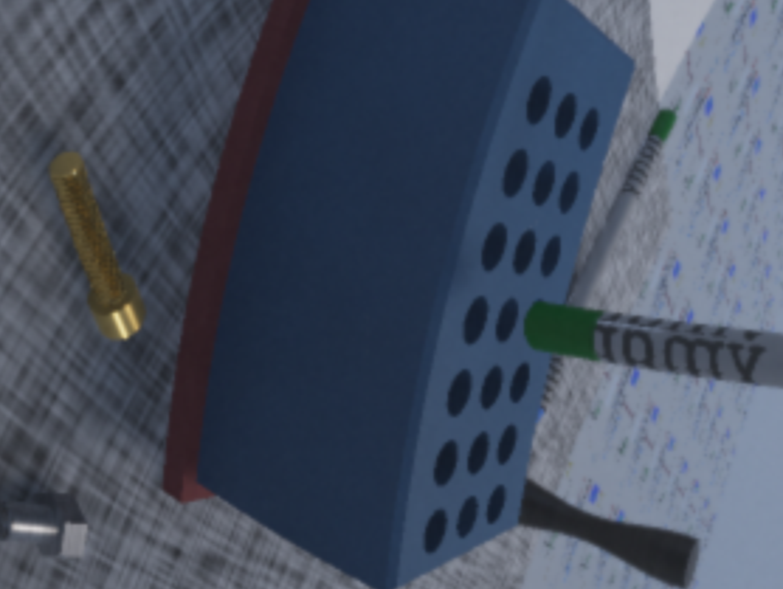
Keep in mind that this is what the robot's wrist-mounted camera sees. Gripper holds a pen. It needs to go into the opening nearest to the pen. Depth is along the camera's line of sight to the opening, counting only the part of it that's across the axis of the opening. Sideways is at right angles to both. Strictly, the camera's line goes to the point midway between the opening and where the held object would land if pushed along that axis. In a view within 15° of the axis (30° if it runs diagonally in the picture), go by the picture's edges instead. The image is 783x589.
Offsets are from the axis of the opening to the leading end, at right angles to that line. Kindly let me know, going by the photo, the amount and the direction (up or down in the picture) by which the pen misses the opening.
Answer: Up, 3.0 mm
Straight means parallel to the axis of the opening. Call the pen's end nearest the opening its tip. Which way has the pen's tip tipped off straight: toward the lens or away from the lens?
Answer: Away from the lens, by 14°.
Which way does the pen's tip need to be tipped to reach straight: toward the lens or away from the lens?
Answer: Toward the lens, by 14°.
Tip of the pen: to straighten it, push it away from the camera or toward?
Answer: Toward
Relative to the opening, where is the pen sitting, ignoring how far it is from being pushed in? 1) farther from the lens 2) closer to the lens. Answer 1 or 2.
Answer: 2
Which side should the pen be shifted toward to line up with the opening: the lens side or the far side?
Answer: the far side
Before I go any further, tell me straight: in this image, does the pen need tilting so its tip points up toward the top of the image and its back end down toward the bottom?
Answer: Yes
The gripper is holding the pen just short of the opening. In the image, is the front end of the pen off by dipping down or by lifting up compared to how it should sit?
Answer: down
